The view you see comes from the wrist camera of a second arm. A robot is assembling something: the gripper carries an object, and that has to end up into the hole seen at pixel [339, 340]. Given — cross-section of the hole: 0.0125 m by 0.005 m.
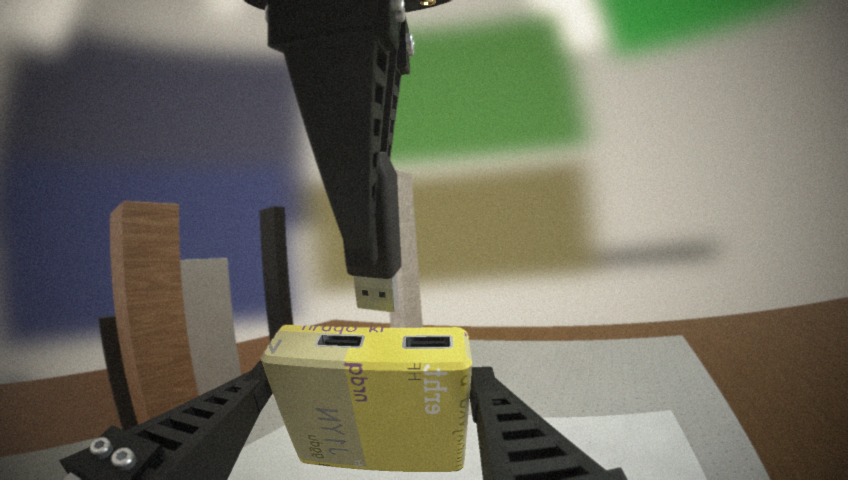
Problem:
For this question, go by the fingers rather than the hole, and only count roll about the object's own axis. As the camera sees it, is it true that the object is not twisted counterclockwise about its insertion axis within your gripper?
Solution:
Yes

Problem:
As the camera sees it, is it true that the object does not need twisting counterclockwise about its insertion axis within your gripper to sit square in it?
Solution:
No

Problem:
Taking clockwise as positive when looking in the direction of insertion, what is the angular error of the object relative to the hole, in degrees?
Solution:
13°

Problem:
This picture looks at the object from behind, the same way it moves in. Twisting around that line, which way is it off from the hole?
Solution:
Clockwise.

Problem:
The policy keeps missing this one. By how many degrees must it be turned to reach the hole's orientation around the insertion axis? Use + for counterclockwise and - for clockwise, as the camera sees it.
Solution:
13°

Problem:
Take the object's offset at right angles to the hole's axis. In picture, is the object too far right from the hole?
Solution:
Yes

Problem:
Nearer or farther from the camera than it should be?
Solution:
farther
